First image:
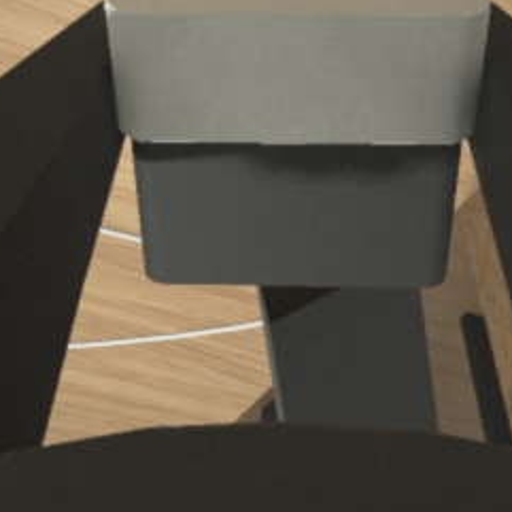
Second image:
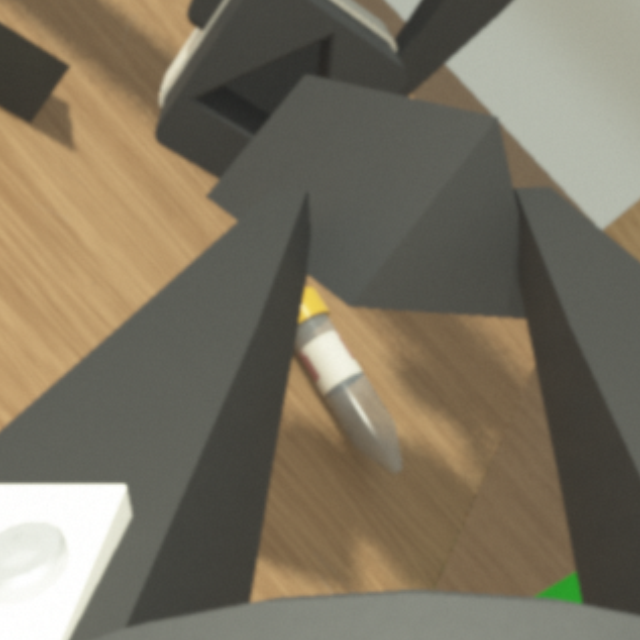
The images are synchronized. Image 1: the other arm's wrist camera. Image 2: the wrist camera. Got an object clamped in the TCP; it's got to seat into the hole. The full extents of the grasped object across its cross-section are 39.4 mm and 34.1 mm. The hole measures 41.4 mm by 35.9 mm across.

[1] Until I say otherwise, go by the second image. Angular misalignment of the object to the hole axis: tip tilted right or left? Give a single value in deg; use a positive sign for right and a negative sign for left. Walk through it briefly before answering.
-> Tip at (288, 162)
50 mm back along its center line: (375, 205)
If it were straight, that would be at (298, 257)
The difference has a component of 82.1 px right
At about 4.94 px/mm, that's 82.1 / 4.94 = 16.6 mm
Its tail end leans asin(16.6 / 50) = 19° that way, so its tip points left
Answer: -19

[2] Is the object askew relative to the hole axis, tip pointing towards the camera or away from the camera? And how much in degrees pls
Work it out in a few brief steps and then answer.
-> Tip at (288, 162)
50 mm back along its center line: (375, 205)
If it were straight, that would be at (298, 257)
The difference has a component of 34.8 px towards the camera
At about 4.38 px/mm, that's 34.8 / 4.38 = 7.9 mm
Its tail end leans asin(7.9 / 50) = 9° that way, so its tip points away from the camera
Answer: Away, 9 degrees

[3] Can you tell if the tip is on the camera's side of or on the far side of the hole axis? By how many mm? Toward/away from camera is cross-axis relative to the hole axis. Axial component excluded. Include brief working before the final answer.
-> The second image: tip at (288, 162), hole at (281, 106)
The first image: tip at (311, 270), hole at (295, 175)
Let g be the gap along the axis, d the offset away from the second image's camera, and s the offset to the right in the second image
s ≈ -0.1 mm
In the second image it looks 14.3 mm out along the axis: 0.32 g + 0.95 d = 14.3
In the first image it looks 19.8 mm out along the axis: 0.78 g - 0.47 d + 0.4 s = 19.8
Solving: g = 28.7 mm, d = 5.4 mm
Answer: Far side, 5.4 mm

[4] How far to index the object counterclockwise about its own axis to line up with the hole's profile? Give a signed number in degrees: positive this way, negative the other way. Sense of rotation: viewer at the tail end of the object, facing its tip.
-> -20

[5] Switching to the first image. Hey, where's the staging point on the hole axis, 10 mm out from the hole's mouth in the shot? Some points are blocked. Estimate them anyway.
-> (295, 215)

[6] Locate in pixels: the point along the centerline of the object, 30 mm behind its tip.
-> (330, 399)

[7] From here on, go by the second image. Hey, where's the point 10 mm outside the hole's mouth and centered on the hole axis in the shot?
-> (283, 118)

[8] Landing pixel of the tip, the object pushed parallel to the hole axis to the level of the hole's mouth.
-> (283, 124)

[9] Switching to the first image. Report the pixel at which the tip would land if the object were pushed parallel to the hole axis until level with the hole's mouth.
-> (313, 162)

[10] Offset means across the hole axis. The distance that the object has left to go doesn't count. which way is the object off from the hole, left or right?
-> right
